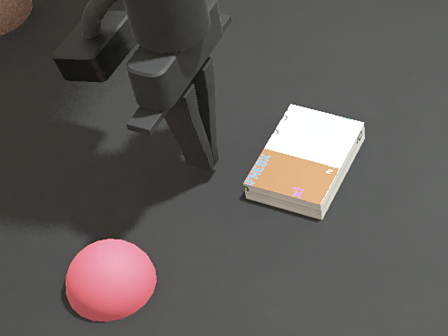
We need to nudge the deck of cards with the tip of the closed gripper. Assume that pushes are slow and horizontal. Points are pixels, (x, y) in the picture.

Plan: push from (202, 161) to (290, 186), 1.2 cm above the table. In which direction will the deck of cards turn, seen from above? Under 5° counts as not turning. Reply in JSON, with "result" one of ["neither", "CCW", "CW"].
{"result": "CCW"}
